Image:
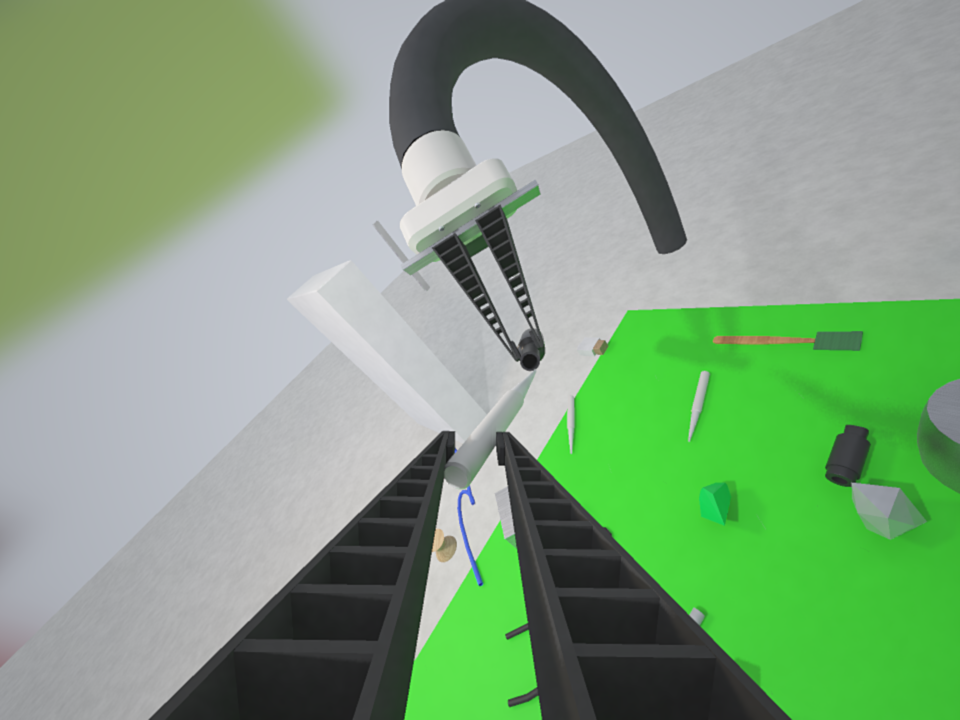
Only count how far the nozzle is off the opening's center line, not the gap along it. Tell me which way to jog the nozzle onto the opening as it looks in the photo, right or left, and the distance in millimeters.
Left, 3.7 millimeters
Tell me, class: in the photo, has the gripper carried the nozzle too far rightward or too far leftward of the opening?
It has carried it too far rightward.
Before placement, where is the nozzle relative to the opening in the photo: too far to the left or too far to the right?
It's too far to the right.
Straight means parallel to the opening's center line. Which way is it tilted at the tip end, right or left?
right
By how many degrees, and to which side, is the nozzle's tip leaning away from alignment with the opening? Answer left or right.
13 degrees, right
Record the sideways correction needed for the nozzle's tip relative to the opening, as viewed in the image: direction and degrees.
Left, 13°
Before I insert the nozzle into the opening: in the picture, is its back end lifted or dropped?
Dropped
